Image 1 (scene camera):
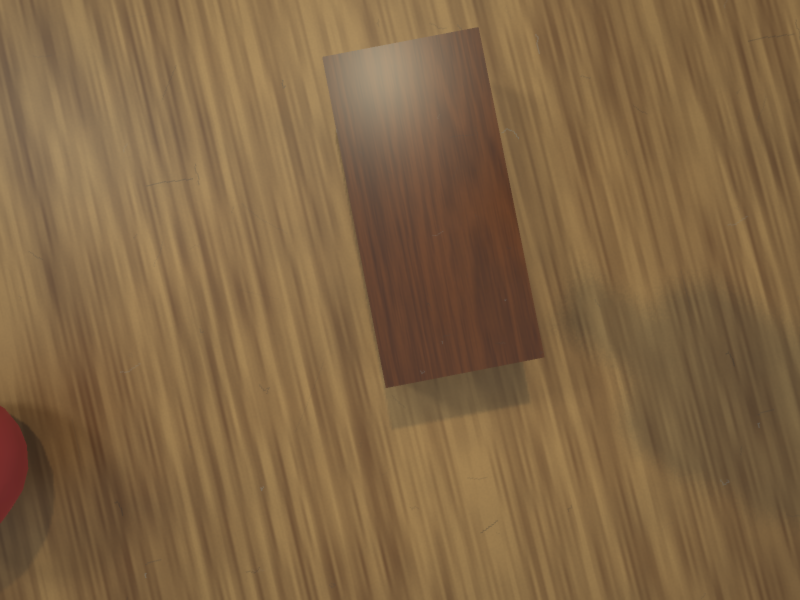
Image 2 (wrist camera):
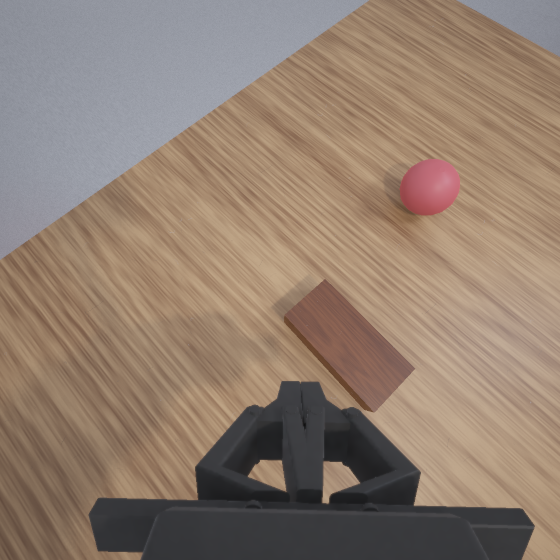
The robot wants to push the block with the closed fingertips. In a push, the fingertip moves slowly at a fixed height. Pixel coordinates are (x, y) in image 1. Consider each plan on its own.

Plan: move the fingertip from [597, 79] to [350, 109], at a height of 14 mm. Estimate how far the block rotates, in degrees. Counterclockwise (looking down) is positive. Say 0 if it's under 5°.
43

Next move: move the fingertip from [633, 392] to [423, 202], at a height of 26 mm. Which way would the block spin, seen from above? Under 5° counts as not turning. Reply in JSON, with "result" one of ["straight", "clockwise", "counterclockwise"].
{"result": "clockwise"}
